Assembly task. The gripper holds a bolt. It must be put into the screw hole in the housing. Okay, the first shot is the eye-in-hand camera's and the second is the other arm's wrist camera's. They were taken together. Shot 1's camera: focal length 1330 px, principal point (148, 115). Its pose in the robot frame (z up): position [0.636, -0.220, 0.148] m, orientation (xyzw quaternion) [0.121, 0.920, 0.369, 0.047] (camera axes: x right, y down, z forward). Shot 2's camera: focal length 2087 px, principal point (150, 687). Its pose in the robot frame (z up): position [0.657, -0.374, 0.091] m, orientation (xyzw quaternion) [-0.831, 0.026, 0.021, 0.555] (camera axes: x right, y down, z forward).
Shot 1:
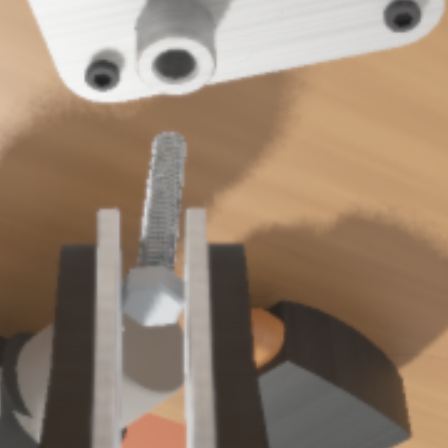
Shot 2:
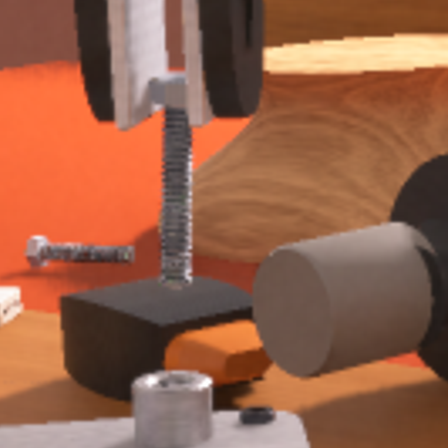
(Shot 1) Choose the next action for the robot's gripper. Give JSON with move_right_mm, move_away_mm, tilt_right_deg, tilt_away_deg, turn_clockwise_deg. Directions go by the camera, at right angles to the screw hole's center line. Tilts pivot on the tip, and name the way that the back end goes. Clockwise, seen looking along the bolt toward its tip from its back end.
{"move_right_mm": 0.9, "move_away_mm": -1.3, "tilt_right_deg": 5, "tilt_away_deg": 2, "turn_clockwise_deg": 0}
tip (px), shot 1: (169, 143)
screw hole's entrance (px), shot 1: (175, 66)
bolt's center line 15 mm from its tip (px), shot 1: (159, 235)
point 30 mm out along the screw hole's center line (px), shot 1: (180, 252)
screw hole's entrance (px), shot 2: (171, 380)
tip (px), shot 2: (174, 283)
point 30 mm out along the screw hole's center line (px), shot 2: (156, 139)
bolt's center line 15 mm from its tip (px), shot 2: (177, 163)
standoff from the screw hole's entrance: 12.0 mm
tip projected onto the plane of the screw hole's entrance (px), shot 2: (180, 377)
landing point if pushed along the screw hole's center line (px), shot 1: (168, 74)
